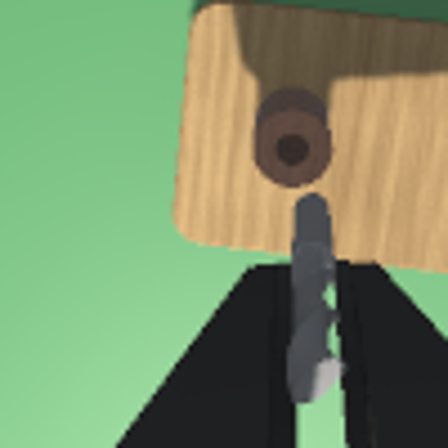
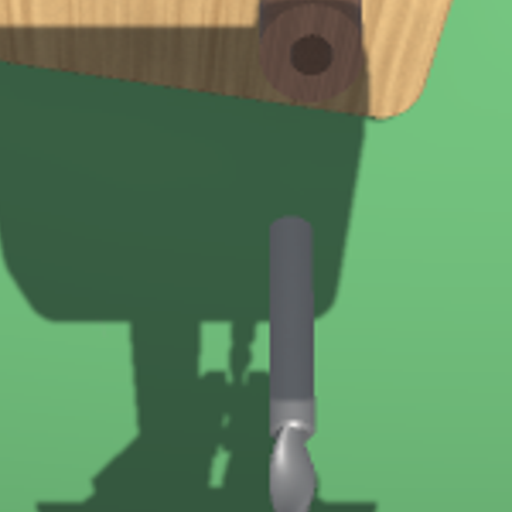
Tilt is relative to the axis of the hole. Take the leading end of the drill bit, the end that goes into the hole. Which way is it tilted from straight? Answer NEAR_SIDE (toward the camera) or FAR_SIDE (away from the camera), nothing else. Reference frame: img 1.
FAR_SIDE
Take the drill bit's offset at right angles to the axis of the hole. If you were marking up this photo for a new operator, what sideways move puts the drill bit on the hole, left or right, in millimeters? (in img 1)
Left, 3.1 mm
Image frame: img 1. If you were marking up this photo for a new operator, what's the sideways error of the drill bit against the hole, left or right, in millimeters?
Right, 3.1 mm
